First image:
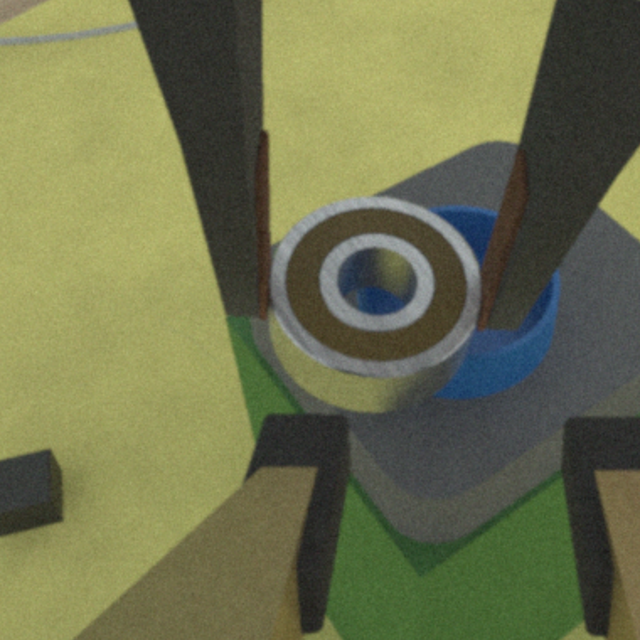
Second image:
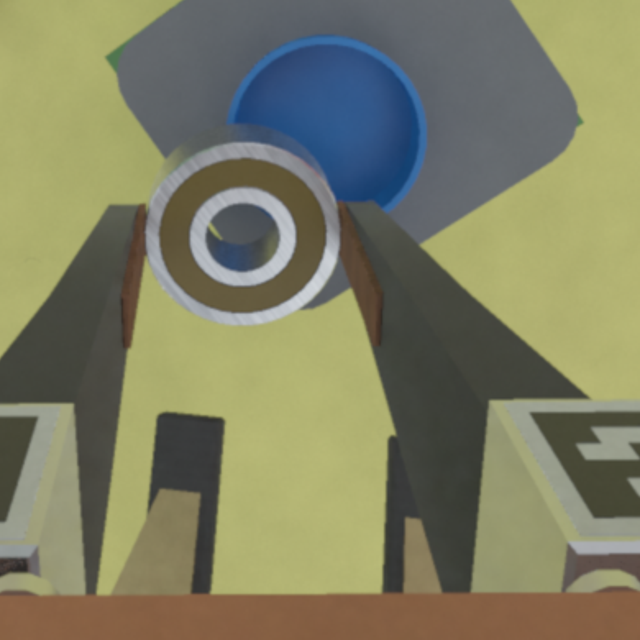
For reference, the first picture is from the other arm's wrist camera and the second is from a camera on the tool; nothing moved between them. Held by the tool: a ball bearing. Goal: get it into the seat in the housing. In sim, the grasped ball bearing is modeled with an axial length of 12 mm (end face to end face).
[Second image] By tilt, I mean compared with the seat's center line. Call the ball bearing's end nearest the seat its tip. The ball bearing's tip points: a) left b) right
a
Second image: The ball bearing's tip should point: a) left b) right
b
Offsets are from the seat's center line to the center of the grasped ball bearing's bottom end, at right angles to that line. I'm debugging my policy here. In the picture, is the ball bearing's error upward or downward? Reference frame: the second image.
Downward
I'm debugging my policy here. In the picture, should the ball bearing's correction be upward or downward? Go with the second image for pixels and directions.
Upward
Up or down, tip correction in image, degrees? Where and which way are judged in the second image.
Down 8°
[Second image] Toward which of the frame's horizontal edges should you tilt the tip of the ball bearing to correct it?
Toward the bottom edge
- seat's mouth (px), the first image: (458, 277)
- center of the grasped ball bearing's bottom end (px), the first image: (371, 319)
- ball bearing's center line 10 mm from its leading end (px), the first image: (376, 287)
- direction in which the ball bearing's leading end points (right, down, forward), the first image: [-0.14, 0.57, 0.81]
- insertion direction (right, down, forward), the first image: [-0.03, 0.68, 0.74]
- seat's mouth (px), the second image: (324, 137)
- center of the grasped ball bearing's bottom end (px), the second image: (239, 212)
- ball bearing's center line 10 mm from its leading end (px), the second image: (242, 233)
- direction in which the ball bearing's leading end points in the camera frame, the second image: [0.01, -0.29, 0.96]
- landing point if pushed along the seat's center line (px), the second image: (241, 205)
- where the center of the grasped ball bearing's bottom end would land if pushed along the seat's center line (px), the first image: (372, 337)
